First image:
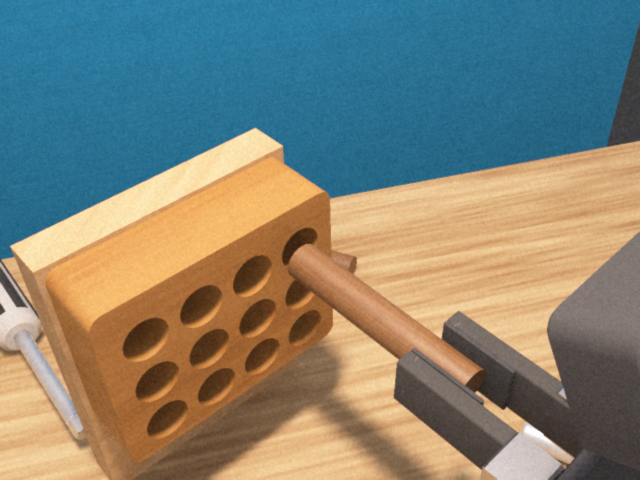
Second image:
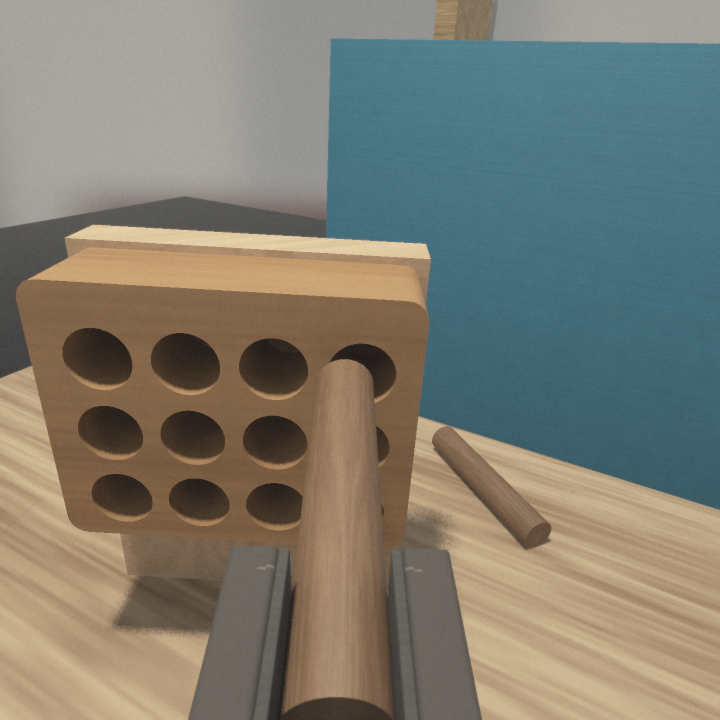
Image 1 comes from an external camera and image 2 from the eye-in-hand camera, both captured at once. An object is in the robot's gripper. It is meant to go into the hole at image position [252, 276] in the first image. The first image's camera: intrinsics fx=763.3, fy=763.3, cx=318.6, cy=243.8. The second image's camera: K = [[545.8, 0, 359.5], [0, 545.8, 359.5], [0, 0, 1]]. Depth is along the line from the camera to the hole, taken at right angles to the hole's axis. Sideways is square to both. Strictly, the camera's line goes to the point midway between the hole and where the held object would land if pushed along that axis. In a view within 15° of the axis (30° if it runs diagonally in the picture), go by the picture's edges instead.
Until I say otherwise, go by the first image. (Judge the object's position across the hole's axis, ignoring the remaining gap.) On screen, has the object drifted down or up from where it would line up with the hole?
Up
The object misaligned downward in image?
No
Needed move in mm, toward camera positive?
10.0 mm
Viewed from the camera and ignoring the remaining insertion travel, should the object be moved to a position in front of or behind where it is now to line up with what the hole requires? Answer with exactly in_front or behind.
in_front
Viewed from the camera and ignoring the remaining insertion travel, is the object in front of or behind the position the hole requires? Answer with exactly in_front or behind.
behind
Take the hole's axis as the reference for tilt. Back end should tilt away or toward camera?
toward
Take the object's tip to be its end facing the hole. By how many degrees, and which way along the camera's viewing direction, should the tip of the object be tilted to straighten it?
3° away from the camera
